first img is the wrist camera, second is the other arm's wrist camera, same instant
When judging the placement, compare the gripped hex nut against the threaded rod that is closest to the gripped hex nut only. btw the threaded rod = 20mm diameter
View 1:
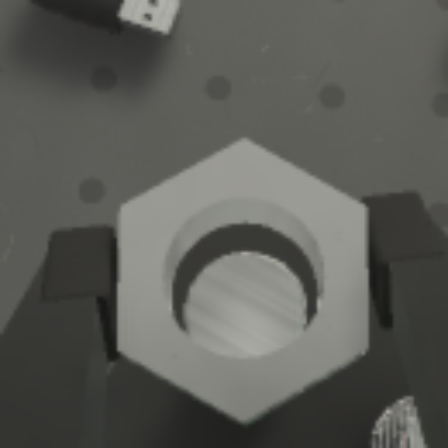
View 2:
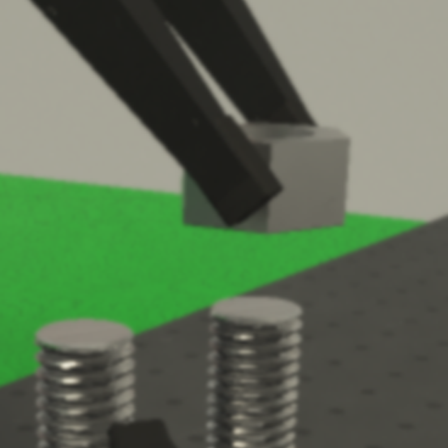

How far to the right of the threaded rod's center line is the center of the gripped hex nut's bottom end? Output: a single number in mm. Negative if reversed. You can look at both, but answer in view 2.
0.0
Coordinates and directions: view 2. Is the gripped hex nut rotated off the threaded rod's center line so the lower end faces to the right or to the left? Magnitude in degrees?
0 deg
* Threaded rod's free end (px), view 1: (245, 311)
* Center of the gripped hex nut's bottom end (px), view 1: (245, 294)
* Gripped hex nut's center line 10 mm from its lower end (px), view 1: (244, 284)
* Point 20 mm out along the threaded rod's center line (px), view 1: (243, 294)
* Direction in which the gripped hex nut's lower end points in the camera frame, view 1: [-0.07, 0.21, 0.98]
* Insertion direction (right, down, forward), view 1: [-0.06, 0.21, 0.98]
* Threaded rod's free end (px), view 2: (256, 307)
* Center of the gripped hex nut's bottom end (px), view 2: (259, 217)
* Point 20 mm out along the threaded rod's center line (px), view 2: (260, 212)
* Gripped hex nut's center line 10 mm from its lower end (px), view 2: (261, 167)
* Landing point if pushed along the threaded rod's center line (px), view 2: (256, 307)
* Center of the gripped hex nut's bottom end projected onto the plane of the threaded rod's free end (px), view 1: (247, 310)
